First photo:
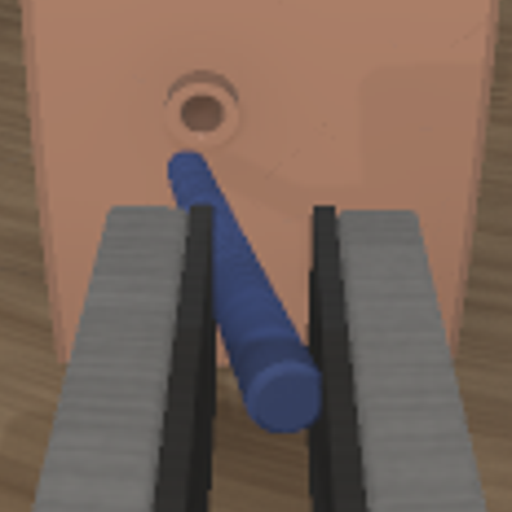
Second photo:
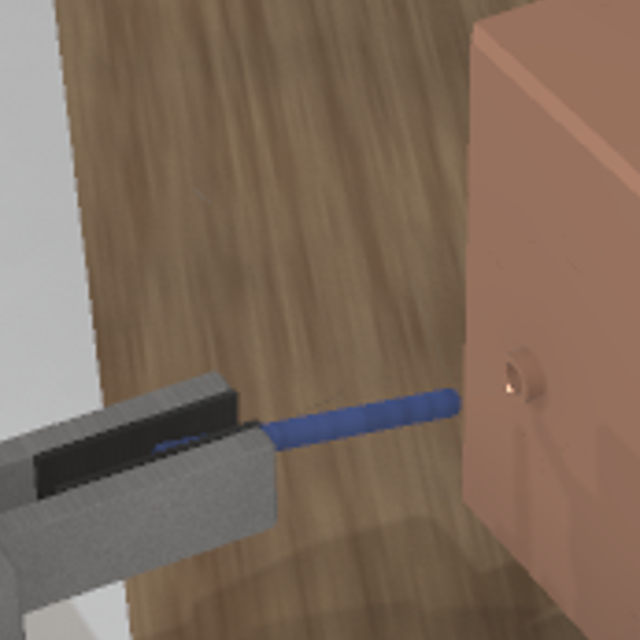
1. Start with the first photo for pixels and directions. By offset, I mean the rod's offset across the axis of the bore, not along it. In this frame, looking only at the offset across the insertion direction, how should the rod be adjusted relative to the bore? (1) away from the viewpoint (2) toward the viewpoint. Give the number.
2
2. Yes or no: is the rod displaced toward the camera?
No
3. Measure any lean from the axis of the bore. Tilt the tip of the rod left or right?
Right
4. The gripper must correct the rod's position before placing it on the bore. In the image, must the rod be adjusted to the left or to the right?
To the right
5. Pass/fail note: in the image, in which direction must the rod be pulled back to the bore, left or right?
Right
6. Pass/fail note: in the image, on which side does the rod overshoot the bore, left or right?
Left
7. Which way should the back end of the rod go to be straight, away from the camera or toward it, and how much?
Away from the camera, 18 degrees.
